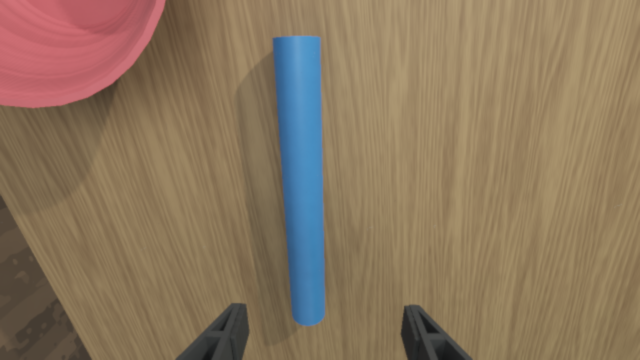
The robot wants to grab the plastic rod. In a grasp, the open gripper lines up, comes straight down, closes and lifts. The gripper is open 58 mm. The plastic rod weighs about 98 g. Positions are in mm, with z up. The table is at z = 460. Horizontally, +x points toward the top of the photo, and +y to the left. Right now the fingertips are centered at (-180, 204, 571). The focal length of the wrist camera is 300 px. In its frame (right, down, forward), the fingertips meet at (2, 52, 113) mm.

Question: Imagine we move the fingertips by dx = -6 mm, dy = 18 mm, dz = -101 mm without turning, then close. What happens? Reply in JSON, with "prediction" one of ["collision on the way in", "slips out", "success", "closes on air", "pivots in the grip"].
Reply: {"prediction": "success"}

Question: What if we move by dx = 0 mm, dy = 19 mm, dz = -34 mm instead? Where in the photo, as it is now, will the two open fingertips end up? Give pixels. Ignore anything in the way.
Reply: (225, 261) and (345, 262)

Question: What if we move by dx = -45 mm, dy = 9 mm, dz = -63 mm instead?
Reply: (265, 292) and (357, 293)

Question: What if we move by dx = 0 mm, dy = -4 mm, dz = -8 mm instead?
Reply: (264, 302) and (408, 303)

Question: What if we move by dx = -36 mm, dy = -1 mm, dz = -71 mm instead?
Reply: (281, 272) and (372, 273)

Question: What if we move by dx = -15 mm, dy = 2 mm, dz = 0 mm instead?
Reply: (245, 345) and (392, 347)

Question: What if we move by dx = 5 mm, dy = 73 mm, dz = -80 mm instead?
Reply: (162, 208) and (254, 209)

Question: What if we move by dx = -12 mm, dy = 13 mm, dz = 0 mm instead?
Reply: (216, 339) and (364, 341)
